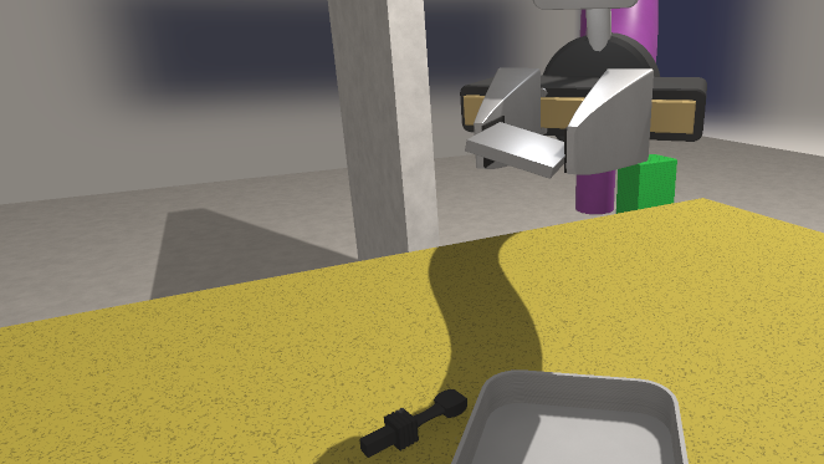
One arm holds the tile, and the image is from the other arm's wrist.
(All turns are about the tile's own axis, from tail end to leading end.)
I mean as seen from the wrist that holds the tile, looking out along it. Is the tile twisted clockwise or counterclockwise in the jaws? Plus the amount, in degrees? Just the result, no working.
15° counterclockwise
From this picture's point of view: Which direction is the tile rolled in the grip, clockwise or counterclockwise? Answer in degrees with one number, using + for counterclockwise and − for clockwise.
-15
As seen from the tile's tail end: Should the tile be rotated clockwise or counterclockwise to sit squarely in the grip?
Clockwise
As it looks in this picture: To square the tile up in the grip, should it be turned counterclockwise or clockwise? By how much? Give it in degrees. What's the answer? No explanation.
15° counterclockwise
